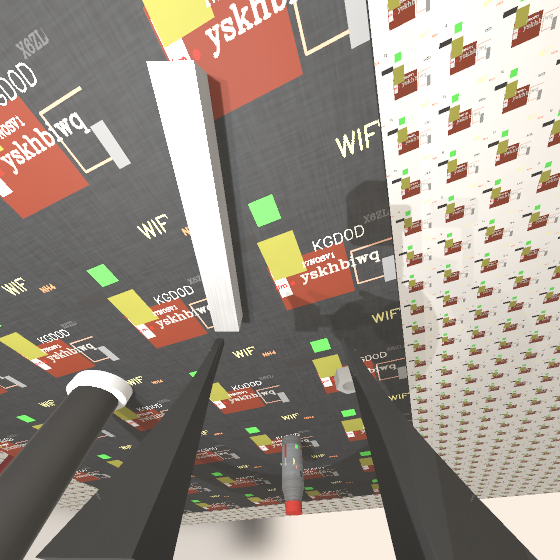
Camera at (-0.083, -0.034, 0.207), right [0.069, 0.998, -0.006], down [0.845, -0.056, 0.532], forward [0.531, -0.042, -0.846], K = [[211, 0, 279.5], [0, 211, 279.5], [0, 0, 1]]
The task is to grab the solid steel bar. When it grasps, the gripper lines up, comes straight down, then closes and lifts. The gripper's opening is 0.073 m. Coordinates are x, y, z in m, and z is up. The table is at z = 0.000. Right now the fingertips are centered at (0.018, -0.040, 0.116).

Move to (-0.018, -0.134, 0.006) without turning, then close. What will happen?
A finger hits the solid steel bar on the way in.

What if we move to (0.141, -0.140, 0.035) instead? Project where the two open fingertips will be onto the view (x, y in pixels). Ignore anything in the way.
(181, 361) and (238, 361)

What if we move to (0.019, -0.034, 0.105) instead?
(237, 328) and (347, 327)
